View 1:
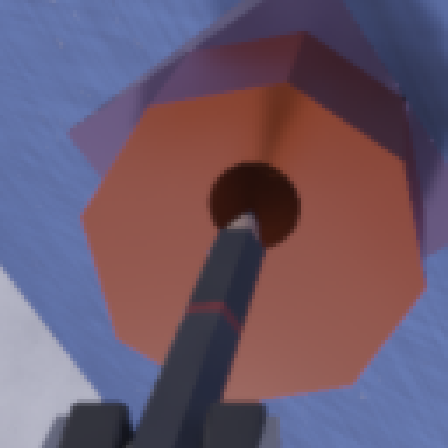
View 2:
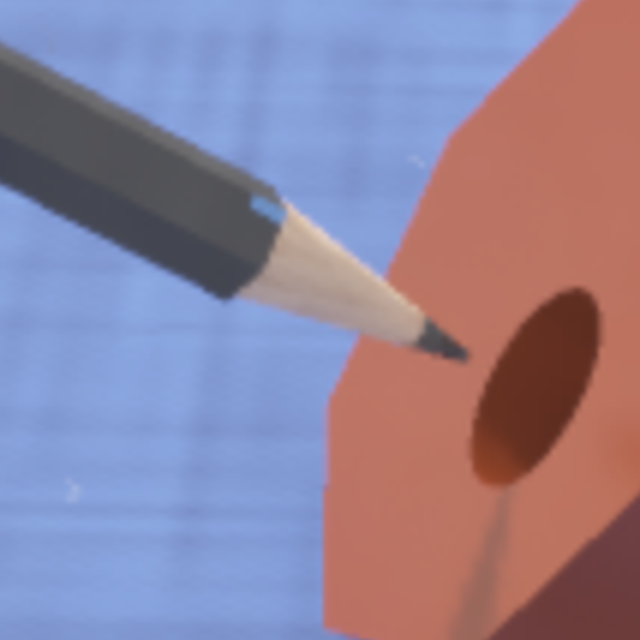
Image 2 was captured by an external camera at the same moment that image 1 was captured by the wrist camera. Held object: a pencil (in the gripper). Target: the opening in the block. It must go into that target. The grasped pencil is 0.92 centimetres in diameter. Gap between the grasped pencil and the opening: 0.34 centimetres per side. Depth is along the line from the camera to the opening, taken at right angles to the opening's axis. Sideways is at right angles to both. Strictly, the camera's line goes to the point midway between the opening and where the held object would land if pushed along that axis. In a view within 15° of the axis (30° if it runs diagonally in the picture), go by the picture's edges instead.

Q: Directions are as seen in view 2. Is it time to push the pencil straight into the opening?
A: Yes. It's lined up and straight, so slide it straight in.
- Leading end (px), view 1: (250, 214)
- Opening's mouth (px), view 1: (254, 206)
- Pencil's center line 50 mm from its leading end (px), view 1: (209, 330)
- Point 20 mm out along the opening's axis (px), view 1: (241, 244)
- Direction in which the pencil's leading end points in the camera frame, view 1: [0.00, -0.45, 0.89]
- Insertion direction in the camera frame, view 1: [0.00, -0.45, 0.89]
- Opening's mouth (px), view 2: (535, 387)
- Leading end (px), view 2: (466, 357)
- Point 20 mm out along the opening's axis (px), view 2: (310, 270)
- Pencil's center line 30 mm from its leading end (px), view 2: (122, 177)
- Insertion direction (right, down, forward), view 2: [0.80, 0.46, 0.40]
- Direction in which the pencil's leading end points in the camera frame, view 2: [0.79, 0.46, 0.39]
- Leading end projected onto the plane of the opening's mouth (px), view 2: (534, 393)
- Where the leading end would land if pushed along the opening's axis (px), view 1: (254, 203)
